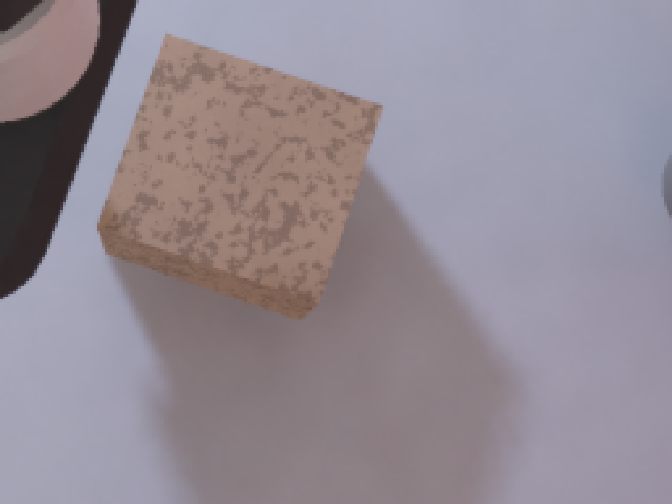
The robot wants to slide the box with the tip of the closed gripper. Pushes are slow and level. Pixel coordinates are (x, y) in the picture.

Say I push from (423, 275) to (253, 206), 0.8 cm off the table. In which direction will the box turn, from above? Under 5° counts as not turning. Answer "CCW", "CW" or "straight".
straight

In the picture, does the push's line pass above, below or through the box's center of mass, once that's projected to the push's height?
Through it

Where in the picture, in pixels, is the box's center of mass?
(236, 184)

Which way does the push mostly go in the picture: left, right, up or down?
left
